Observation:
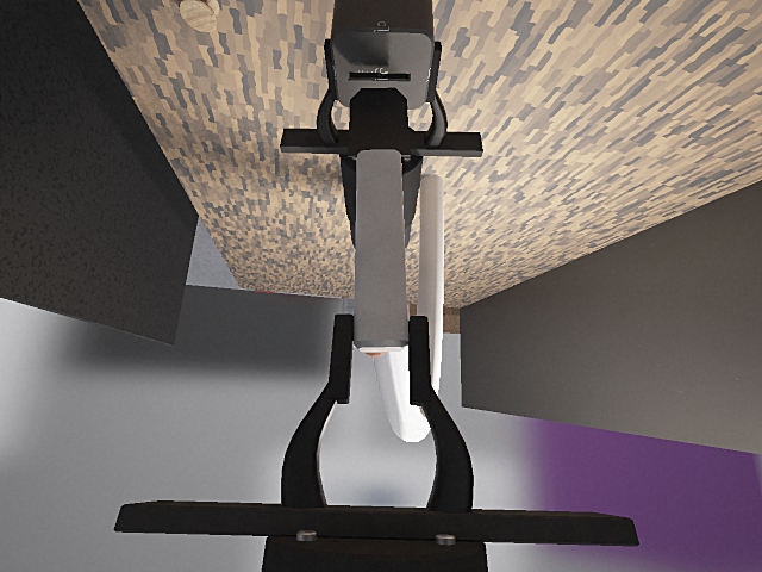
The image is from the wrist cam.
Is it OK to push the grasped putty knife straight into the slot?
Not yet. Shift the grasped putty knife 2.4 mm towards the camera. Then push it straight in.
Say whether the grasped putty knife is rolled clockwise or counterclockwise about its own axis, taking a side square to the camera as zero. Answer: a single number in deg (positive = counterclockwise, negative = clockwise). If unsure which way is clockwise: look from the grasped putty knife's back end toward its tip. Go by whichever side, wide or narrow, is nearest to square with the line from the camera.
0.5
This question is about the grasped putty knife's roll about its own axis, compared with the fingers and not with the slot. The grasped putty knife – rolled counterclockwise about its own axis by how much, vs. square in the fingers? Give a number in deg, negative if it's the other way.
1.1
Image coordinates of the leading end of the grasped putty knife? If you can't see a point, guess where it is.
(378, 88)
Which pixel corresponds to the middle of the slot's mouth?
(379, 76)
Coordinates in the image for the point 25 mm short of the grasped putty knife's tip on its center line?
(378, 126)
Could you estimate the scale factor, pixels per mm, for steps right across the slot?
2.0
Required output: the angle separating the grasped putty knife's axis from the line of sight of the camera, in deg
38.2
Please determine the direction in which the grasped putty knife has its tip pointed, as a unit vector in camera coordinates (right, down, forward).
[-0.01, -0.92, 0.38]
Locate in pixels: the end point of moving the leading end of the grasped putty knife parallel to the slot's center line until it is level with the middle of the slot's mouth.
(378, 81)
